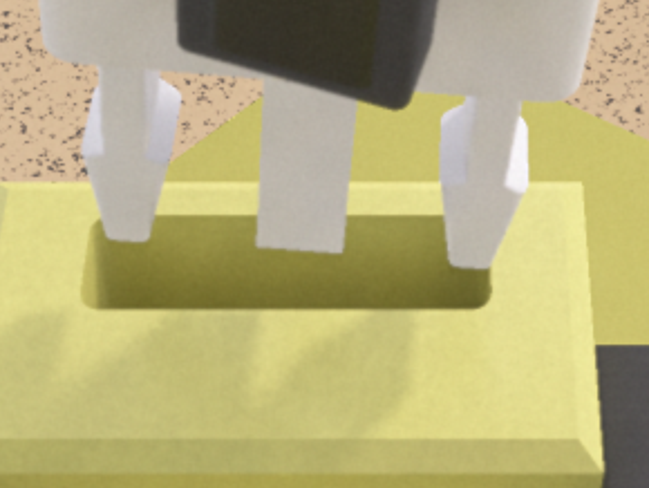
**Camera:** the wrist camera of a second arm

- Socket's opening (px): (287, 261)
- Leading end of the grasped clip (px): (303, 212)
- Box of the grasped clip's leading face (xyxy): [104, 158, 491, 269]
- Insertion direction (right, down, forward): [0.00, 0.67, 0.74]
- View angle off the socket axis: 31.3°
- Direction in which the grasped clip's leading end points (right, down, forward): [-0.09, 0.74, 0.66]
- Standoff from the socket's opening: 10.1 mm
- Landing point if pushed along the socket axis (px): (309, 283)
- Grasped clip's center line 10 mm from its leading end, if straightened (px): (295, 134)
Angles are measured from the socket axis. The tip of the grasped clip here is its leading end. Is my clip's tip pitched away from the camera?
No.
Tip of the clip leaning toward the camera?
Yes
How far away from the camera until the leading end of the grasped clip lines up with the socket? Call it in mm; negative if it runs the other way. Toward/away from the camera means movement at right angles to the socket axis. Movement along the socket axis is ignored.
2.2
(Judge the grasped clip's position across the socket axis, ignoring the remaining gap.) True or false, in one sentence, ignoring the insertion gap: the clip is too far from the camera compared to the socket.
False, it is not too far from the camera.
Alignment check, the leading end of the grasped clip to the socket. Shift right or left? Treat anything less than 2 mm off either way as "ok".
ok
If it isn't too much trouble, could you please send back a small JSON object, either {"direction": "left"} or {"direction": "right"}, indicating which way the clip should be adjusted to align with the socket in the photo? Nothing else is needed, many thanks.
{"direction": "left"}
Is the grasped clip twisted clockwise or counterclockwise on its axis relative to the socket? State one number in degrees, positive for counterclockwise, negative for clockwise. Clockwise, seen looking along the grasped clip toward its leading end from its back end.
-1.8
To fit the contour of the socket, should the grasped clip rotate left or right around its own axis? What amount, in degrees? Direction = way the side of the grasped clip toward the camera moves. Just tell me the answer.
1.8° right
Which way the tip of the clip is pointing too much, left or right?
It points too much to the left.
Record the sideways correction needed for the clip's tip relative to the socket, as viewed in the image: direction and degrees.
Right, 6.0°
